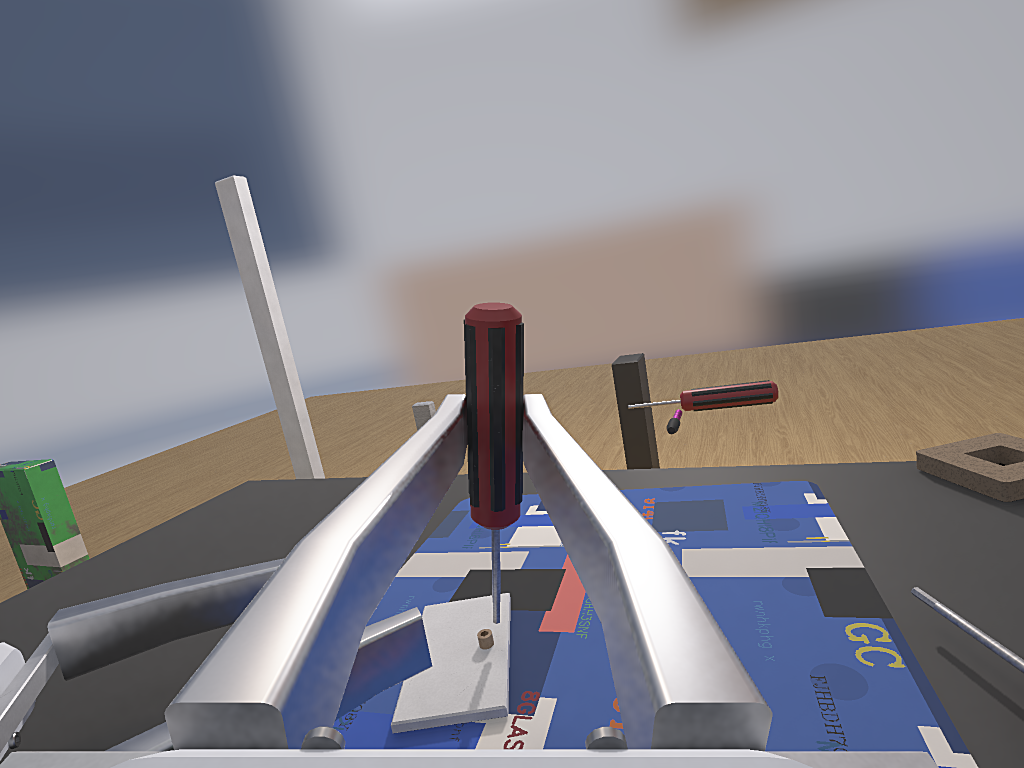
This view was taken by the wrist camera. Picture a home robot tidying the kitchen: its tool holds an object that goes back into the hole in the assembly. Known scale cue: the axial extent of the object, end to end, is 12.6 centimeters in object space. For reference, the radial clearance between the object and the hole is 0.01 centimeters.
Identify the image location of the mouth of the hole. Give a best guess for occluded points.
[484, 633]

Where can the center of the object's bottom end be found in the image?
[496, 621]

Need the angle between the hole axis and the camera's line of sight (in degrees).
56°

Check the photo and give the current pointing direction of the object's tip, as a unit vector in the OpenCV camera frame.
[0.00, 0.94, 0.33]

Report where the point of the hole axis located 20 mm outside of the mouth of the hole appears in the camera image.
[474, 588]

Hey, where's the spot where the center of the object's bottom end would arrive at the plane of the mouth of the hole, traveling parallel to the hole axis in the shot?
[498, 629]

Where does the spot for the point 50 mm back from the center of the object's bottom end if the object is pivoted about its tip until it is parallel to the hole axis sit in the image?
[472, 505]

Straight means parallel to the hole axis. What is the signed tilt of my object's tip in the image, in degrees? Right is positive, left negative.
-9°

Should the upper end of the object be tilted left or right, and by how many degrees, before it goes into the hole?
Left, 9 degrees

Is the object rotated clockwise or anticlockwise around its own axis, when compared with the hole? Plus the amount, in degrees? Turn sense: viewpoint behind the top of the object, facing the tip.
Can't tell exactly from this view: somewhere between 24° clockwise and 24° anticlockwise. I'd look again from closer, or from another side.

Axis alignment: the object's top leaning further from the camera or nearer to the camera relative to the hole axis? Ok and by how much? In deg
nearer, 10°

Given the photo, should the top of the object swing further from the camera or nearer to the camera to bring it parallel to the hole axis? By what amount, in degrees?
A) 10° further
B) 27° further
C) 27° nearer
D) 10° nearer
A

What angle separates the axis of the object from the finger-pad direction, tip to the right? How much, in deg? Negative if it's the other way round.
0

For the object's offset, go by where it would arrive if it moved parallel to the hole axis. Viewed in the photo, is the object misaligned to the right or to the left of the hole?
Right

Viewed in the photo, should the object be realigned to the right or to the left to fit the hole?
Left
